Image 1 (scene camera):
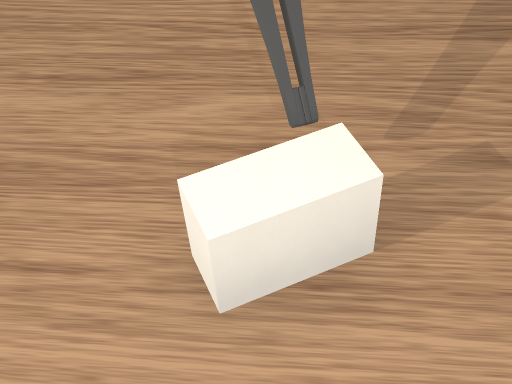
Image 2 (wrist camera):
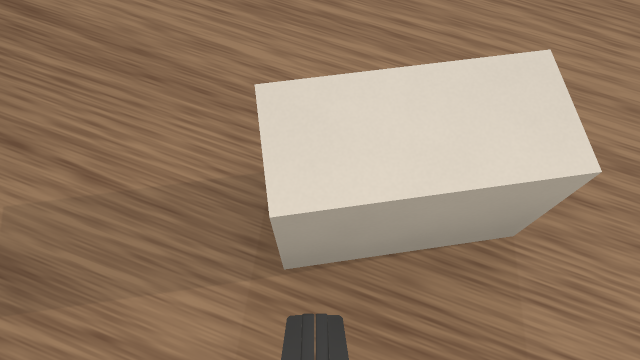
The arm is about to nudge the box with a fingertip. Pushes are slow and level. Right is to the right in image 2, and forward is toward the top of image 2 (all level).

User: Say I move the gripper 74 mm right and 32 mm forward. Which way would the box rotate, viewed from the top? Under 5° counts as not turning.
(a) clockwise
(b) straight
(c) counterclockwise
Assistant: b
